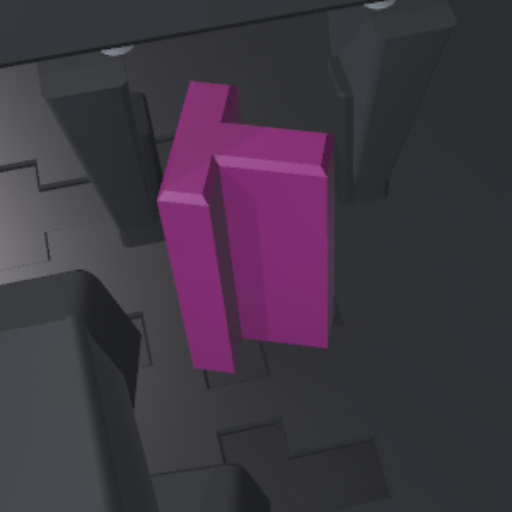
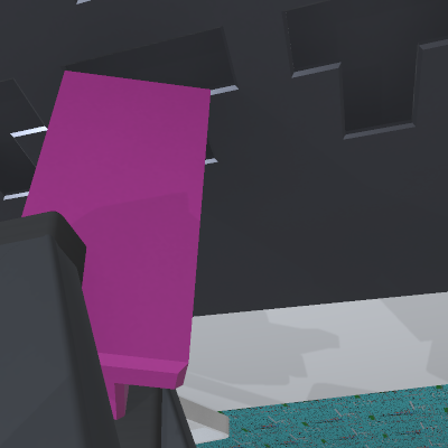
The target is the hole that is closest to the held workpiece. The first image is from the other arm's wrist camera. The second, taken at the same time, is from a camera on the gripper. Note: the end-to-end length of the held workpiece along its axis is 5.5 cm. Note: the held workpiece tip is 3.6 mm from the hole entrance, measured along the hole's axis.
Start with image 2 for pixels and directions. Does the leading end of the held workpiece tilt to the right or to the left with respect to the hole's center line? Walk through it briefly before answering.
Leading end at [137, 130]
30 mm back along its center line: [116, 254]
If it were straight, that would be at [121, 254]
The difference has a component of 5.0 px to the left
At about 5.88 px/mm, that's 5.0 / 5.88 = 0.9 mm
Its rear end leans asin(0.9 / 30) = 2° that way, so its leading end points to the right
Answer: Right

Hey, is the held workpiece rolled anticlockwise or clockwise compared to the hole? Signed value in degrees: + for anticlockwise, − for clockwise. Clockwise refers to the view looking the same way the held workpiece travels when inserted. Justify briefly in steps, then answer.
Across its leading end, its midline runs from [78, 123] to [196, 138]
Matched to the hole, that would run from [84, 140] to [194, 120]
So it's rolled about 22° clockwise
Answer: -22

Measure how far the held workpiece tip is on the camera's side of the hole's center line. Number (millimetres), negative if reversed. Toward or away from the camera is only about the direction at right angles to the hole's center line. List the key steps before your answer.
Image 2: leading end at [137, 130], hole at [165, 114]
Image 1: leading end at [268, 324], hole at [265, 313]
Let g be the gap along the axis, d the offset away from image 2's camera, and s the offset to the right in image 2
s ≈ -5.1 mm
In image 2 it looks 3.8 mm out along the axis: 0.66 g + 0.75 d + 0.03 s = 3.8
In image 1 it looks 0.4 mm across the axis (right is positive): 0.96 d + 0.3 s = 0.4
Solving: g = 3.7 mm, d = 2.0 mm
Answer: -2.0

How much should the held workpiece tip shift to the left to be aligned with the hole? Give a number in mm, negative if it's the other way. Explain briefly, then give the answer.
Leading end at [137, 130], hole at [165, 114]
Gap along the axis ≈ 3.6 mm
Pushed straight in, it lands at [139, 118]
Its miss has a component of 25.2 px to the left
Scale that way ≈ 4.97 px/mm
Offset = 25.2 / 4.97 = 5.1 mm
Answer: -5.1
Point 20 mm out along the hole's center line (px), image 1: [259, 255]
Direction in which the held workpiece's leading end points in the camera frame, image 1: [0.02, 0.49, 0.87]
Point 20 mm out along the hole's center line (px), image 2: [157, 189]
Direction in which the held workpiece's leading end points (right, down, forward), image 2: [0.08, -0.86, 0.50]
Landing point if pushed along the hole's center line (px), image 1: [269, 334]
